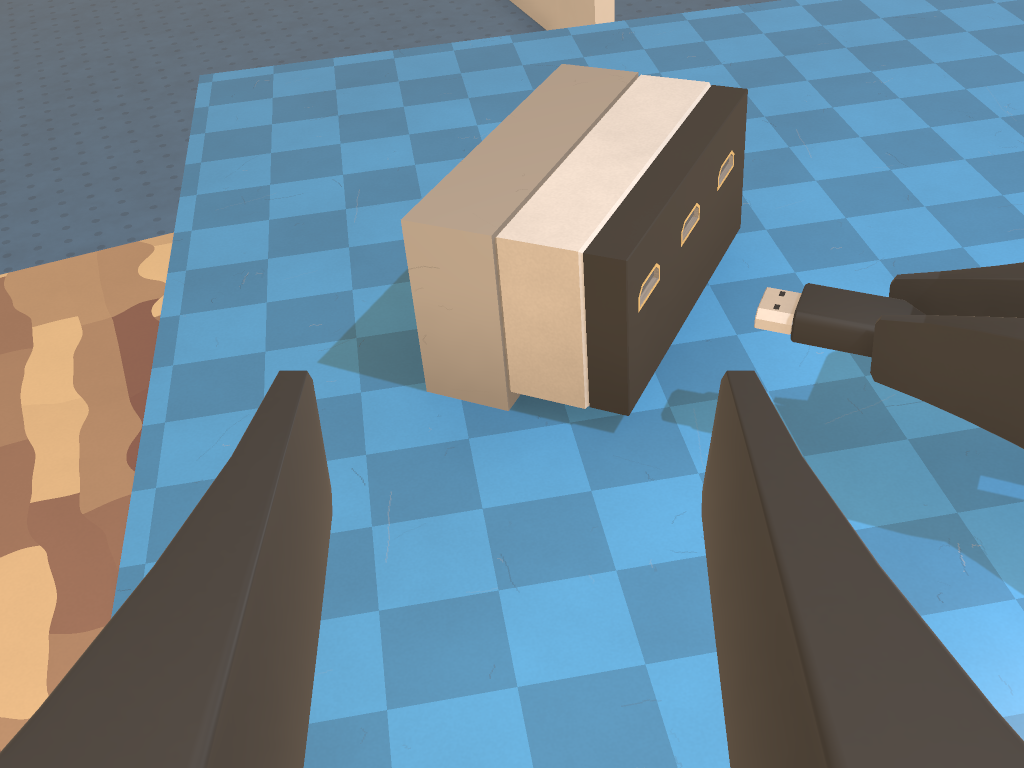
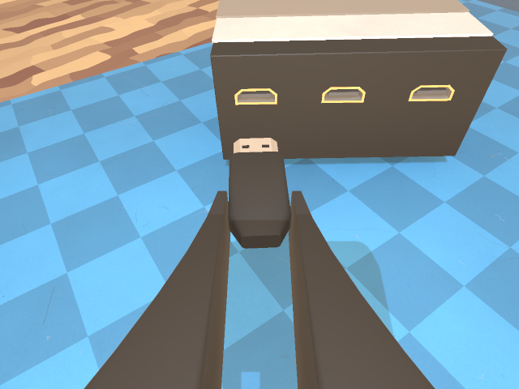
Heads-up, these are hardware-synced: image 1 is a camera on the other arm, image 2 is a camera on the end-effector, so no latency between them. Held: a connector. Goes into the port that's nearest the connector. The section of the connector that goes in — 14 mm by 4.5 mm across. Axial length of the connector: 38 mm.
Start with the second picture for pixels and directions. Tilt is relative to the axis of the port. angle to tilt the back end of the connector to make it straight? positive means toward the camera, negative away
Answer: +2°
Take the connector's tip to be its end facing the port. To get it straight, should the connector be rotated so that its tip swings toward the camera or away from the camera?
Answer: Away from the camera
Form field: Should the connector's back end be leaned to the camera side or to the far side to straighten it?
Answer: The back end should be leaned 2° to the camera side.
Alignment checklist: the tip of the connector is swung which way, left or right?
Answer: left
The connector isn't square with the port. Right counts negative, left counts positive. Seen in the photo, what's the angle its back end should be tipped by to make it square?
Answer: 3°
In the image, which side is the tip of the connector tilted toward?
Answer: Left
